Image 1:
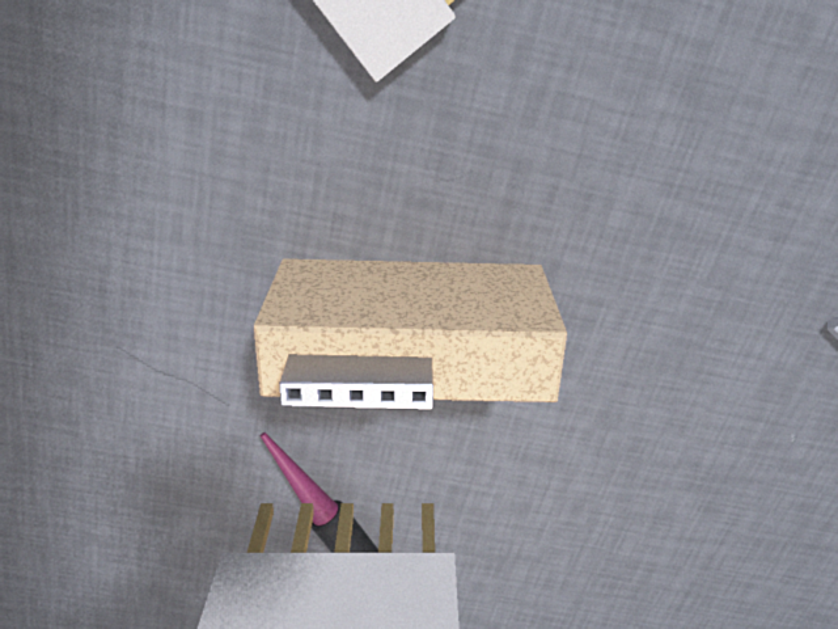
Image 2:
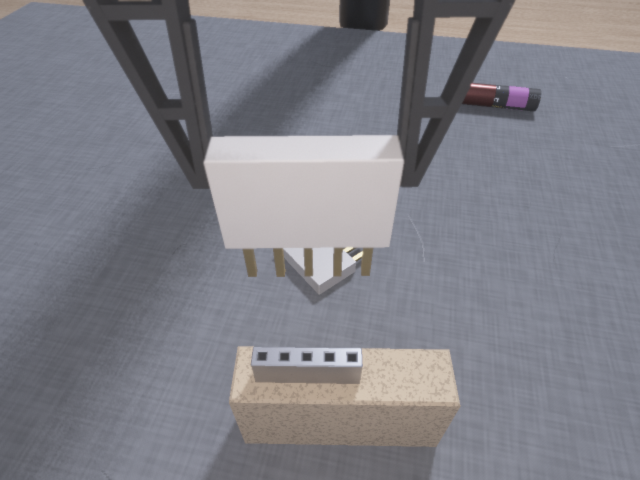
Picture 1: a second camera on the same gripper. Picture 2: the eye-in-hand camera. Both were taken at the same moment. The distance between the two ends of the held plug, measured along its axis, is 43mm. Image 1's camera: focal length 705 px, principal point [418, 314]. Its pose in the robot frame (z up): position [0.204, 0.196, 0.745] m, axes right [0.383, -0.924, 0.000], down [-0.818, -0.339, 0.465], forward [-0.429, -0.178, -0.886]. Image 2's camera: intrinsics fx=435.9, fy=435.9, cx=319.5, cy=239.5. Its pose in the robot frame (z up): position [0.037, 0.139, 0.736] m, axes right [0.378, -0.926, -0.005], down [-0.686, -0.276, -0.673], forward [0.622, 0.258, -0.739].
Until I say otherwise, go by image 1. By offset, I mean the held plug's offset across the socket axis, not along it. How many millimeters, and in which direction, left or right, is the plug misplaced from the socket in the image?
1 mm, right
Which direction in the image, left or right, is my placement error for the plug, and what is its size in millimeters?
Right, 1 mm
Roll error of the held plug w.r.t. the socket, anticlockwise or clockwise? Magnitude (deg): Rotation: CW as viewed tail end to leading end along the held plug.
Anticlockwise, 1°
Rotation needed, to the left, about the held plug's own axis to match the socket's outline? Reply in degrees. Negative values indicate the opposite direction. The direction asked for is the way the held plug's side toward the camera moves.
-1
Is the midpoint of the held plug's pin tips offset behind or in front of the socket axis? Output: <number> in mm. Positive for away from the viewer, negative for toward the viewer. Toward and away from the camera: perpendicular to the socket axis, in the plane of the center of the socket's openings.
-3
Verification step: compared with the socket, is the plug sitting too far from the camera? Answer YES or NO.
NO
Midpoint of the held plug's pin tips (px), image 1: [347, 507]
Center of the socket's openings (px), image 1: [356, 396]
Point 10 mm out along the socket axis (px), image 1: [353, 419]
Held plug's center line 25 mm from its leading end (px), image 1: [334, 613]
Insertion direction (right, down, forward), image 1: [0.00, -0.46, 0.89]
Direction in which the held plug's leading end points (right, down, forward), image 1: [0.00, -0.46, 0.89]
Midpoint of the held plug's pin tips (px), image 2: [309, 273]
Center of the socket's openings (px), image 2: [306, 356]
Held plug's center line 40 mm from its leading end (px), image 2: [304, 159]
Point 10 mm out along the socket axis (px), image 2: [306, 342]
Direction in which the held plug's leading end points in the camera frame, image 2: [0.01, 0.67, 0.74]
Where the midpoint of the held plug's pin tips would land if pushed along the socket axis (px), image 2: [311, 348]
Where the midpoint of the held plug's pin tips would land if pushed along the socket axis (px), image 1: [363, 386]
